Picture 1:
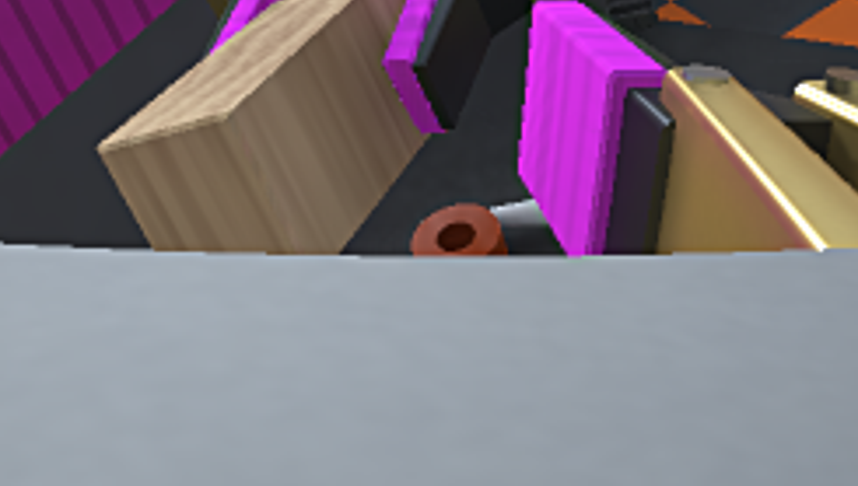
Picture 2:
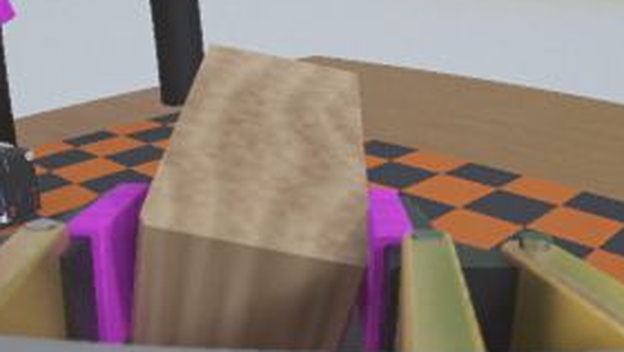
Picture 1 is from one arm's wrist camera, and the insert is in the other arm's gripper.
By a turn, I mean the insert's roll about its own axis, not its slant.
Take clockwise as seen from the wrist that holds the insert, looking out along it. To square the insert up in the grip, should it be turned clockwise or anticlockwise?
anticlockwise
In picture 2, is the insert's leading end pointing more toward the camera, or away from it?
away
